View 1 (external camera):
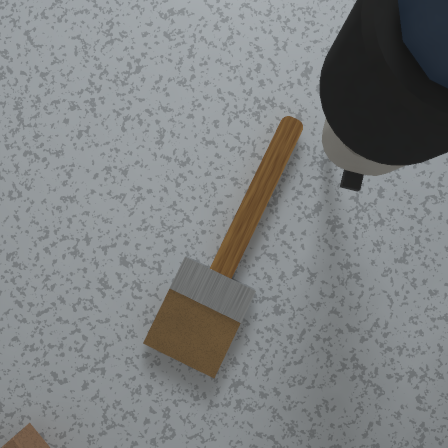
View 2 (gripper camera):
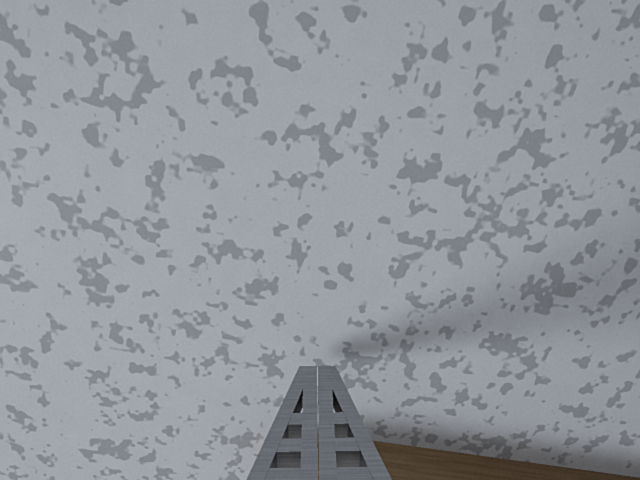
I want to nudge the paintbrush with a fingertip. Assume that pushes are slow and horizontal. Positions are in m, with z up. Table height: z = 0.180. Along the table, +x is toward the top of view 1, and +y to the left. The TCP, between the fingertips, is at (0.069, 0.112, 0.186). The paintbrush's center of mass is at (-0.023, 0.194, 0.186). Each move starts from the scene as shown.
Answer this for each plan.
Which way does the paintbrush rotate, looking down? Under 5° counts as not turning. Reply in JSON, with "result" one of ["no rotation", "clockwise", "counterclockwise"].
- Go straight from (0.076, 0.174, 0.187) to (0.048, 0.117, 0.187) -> {"result": "clockwise"}
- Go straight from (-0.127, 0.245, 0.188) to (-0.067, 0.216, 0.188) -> {"result": "no rotation"}
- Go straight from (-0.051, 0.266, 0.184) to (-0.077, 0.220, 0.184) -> {"result": "counterclockwise"}
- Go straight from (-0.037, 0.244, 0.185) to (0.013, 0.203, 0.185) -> {"result": "no rotation"}
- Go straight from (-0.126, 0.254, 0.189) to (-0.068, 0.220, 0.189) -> {"result": "no rotation"}
